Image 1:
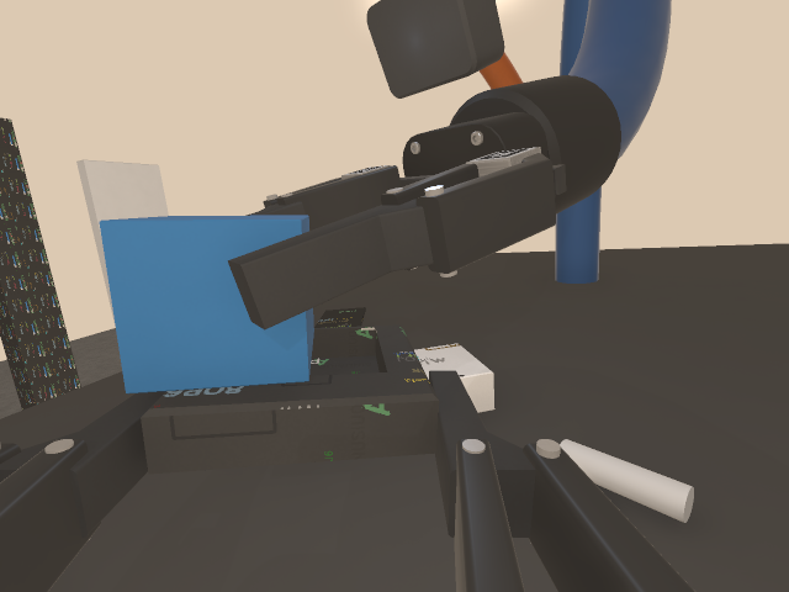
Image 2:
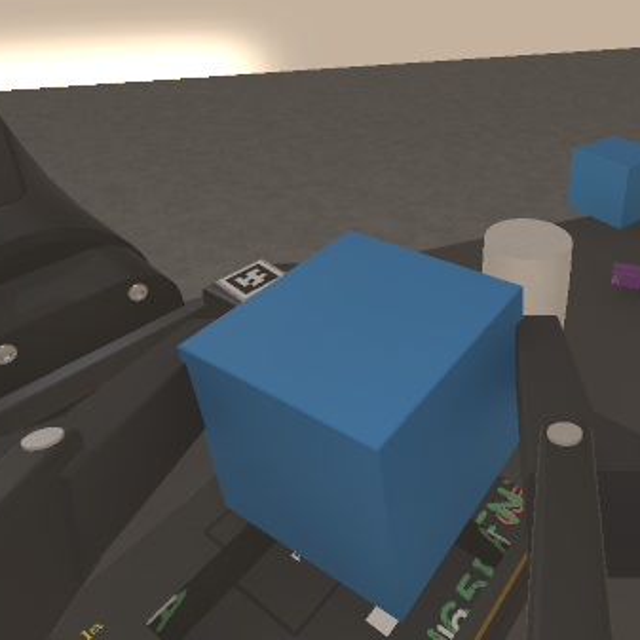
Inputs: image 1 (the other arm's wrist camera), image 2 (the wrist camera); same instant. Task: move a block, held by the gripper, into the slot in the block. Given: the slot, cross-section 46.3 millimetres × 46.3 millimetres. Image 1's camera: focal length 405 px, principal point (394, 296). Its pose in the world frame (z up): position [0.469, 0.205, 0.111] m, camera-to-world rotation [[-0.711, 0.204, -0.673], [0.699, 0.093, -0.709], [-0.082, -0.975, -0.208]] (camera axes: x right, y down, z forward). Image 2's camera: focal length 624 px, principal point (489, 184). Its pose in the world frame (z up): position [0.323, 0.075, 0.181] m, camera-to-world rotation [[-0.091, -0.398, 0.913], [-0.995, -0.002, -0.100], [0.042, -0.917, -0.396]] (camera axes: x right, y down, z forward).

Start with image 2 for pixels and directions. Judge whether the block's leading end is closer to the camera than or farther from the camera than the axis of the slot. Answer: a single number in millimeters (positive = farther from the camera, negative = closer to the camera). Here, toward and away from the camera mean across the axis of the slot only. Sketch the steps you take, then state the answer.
Image 2: leading end at (381, 471), slot at (338, 581)
Image 1: leading end at (238, 356), slot at (311, 348)
Let g be the gap along the axis, d the offset away from image 2's camera, and s the offset to the right in image 2
s ≈ 11.3 mm
In image 2 it looks 16.5 mm out along the axis: 0.54 g + 0.84 d - 0.06 s = 16.5
In image 1 it looks -0.9 mm out along the axis: 0.95 g - 0.23 d + 0.23 s = -0.9
Solving: g = 1.1 mm, d = 19.7 mm
=> 19.7
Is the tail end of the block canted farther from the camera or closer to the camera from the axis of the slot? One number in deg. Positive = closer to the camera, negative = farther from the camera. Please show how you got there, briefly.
If it were straight, the block would be seen about 39° from end-on
It's seen about 40° from end-on
Its tail end leans 40 - 39 = 1° farther from the camera, so its leading end points closer to the camera
=> -1
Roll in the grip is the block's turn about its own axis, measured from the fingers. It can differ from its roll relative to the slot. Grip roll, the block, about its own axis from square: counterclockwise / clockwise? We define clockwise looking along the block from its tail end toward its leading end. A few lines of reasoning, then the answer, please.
Across its leading end, its midline runs from (306, 560) to (440, 402)
Square in the fingers, that would run from (362, 576) to (396, 394)
So it's rolled about 30° clockwise
=> clockwise
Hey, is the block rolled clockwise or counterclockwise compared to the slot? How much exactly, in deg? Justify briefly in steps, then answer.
Across its leading end, its midline runs from (306, 560) to (440, 402)
Matched to the slot, that would run from (303, 558) to (443, 404)
So it's rolled about 2° counterclockwise
=> counterclockwise, 2°
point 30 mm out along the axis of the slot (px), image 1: (307, 259)
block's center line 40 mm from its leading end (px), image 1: (227, 225)
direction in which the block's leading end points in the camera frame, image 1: [0.00, 0.98, 0.22]
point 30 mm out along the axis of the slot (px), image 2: (316, 469)
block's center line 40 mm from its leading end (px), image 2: (361, 323)
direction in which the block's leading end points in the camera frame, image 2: [0.02, 0.89, 0.45]
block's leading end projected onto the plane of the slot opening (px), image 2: (382, 475)
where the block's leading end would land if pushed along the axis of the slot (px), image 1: (239, 360)
